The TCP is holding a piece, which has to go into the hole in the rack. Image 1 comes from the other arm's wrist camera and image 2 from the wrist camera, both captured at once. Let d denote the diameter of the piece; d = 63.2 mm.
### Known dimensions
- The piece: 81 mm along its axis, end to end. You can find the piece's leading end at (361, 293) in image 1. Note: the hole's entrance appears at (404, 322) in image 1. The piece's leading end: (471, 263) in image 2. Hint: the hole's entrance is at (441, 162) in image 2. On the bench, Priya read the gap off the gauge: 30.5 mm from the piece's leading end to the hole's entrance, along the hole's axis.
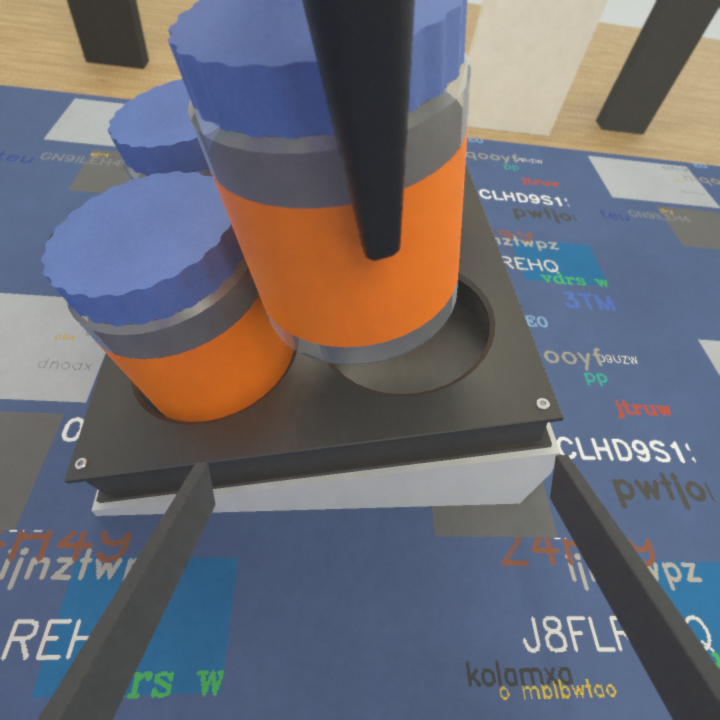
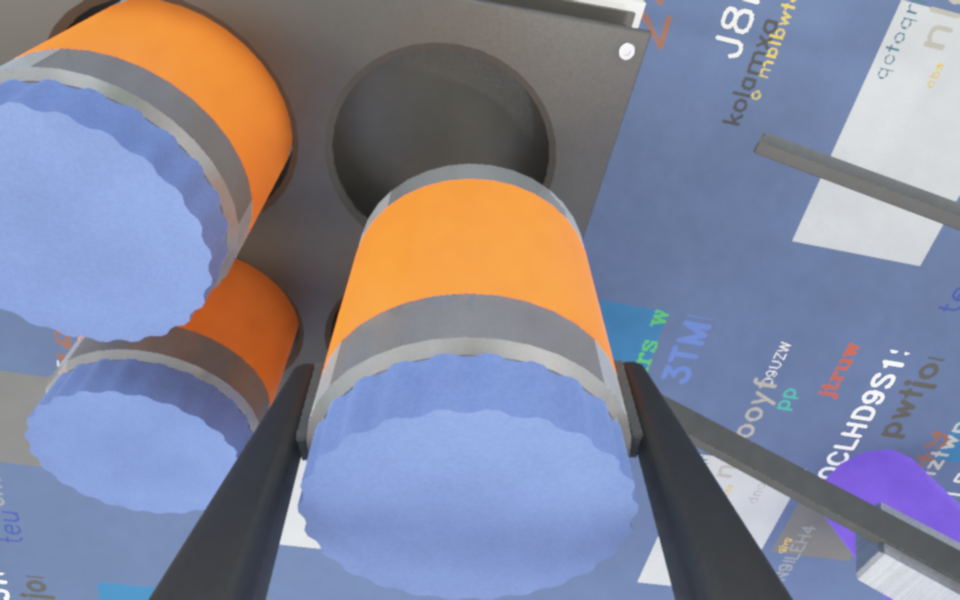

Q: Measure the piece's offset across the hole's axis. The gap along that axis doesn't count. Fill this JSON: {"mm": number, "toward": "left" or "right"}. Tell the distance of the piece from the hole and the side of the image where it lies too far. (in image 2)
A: {"mm": 9.9, "toward": "right"}
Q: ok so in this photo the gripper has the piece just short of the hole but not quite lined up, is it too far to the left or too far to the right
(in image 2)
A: too far to the right
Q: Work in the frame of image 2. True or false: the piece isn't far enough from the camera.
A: False
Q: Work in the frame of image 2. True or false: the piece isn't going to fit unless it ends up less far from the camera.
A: True
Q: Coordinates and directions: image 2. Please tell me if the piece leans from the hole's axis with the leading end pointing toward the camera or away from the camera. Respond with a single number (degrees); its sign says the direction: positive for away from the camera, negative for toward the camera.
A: 1
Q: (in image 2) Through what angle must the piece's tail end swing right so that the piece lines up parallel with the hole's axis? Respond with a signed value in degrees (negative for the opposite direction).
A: 1
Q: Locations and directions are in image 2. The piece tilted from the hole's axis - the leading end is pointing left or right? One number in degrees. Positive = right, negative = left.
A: 1
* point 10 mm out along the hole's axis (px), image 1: (403, 305)
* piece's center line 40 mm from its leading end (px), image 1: (344, 186)
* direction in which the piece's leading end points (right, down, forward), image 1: [0.11, 0.60, 0.79]
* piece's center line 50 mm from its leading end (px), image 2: (470, 393)
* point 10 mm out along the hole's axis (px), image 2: (440, 178)
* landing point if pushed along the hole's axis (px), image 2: (471, 208)
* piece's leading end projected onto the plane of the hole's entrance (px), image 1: (371, 349)
